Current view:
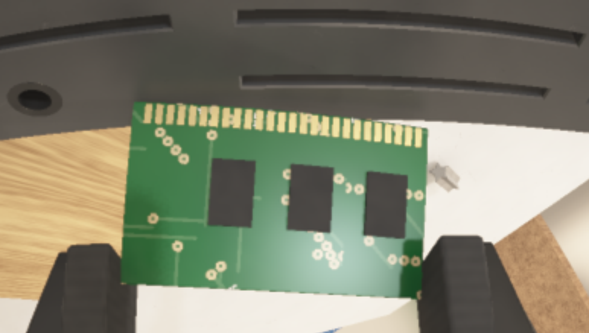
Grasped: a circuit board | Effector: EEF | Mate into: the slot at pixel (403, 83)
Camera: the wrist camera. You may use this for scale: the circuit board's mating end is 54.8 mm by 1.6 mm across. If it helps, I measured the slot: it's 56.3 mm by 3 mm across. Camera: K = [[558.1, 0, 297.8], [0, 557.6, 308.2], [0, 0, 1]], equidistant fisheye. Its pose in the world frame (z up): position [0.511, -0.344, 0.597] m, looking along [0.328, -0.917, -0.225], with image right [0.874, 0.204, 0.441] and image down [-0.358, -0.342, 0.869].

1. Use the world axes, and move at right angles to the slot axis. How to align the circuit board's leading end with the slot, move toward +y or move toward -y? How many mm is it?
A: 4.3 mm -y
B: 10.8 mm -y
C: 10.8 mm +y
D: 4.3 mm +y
C

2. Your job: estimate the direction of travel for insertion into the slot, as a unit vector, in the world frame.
[0.40, 0.08, -0.91]

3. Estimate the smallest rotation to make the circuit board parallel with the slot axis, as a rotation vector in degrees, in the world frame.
[-18, 1, -8]

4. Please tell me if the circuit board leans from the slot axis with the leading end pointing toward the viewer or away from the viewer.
Toward

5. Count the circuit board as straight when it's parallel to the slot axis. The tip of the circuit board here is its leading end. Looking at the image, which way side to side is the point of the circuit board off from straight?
Right

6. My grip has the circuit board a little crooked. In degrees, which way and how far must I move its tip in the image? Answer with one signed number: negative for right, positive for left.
7.5°

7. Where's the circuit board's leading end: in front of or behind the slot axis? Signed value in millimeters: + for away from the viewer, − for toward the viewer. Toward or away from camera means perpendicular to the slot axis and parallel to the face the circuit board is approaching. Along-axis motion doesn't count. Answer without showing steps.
4.0

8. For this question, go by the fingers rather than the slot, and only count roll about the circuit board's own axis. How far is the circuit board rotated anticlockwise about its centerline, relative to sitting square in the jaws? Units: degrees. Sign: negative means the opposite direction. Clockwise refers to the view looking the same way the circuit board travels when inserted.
-6.4

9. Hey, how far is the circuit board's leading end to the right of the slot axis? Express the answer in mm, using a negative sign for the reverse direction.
-21.5

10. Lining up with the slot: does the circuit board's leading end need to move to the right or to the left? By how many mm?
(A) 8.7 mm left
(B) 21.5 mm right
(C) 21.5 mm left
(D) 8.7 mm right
B

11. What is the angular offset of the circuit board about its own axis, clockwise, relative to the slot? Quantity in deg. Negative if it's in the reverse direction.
7.2

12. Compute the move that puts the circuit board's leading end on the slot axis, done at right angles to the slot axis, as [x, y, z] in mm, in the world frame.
[17.1, 10.8, 8.5]

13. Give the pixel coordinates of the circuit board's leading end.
[285, 111]

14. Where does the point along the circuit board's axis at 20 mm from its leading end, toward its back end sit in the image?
[278, 219]

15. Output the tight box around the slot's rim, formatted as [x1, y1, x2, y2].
[241, 77, 549, 98]

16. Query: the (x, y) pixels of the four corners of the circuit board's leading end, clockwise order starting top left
[138, 101], [424, 127], [421, 129], [139, 104]

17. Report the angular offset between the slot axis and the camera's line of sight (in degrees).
52.5

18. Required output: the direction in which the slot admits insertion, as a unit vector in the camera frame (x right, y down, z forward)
[-0.03, -0.96, 0.26]

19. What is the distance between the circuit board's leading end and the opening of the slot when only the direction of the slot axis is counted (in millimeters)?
1.4

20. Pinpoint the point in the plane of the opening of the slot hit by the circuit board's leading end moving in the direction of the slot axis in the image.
[284, 105]

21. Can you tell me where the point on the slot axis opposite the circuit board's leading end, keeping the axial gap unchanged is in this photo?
[404, 89]

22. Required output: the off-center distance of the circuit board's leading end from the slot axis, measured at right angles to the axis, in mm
21.9
